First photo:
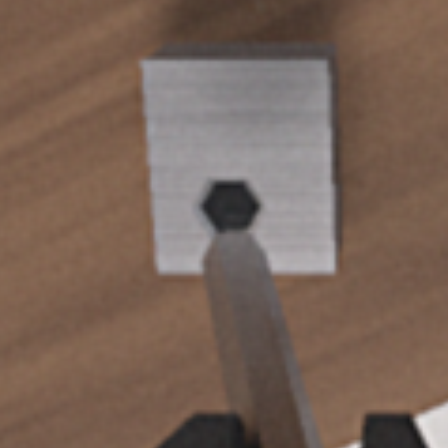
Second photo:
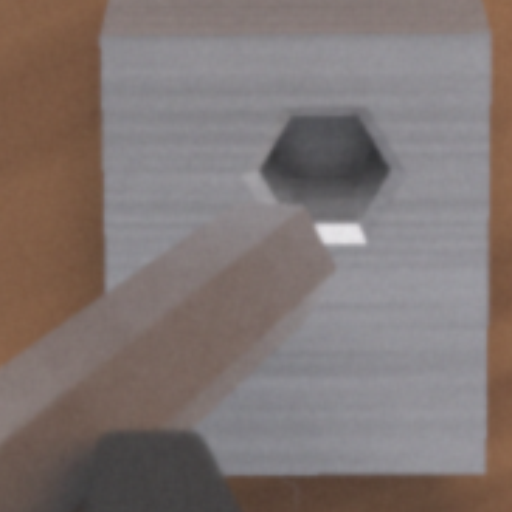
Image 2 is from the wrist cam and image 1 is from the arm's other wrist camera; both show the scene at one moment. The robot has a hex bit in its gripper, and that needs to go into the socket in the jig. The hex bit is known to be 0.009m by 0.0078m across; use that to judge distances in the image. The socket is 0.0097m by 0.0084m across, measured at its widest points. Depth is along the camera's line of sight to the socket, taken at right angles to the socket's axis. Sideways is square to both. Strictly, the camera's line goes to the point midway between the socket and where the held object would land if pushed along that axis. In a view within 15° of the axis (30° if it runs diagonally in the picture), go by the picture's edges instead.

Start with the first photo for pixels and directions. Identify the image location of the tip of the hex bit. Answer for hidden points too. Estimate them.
(233,254)
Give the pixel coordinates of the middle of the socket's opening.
(229,209)
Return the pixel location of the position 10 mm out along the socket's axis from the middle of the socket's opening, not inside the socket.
(217,230)
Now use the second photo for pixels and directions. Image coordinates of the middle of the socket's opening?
(325,175)
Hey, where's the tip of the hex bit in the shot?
(272,260)
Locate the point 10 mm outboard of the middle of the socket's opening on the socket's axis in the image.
(327,225)
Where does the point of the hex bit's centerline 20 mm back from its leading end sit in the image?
(176,339)
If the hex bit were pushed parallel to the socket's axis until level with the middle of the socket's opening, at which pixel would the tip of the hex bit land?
(273,165)
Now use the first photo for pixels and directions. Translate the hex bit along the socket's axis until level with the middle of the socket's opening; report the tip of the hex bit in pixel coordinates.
(253,213)
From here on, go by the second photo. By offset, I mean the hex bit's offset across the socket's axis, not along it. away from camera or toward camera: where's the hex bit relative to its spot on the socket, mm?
toward camera, 1 mm
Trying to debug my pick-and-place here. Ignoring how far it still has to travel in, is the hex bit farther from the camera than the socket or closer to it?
Closer
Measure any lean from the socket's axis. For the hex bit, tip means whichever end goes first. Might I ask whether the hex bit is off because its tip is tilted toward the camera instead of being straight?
No
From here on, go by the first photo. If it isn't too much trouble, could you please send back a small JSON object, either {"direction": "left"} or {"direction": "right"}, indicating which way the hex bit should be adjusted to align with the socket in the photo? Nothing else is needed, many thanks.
{"direction": "left"}
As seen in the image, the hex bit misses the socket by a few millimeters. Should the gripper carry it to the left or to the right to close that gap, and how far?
To the left, 4 mm
